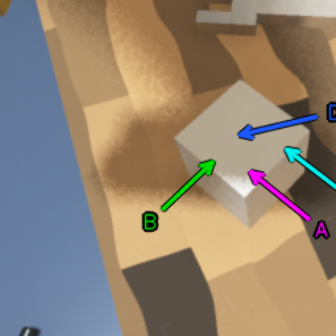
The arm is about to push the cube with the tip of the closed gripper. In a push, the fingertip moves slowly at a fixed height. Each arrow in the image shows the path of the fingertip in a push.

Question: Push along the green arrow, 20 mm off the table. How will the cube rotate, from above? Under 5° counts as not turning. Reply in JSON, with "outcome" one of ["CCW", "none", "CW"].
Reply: {"outcome": "CW"}
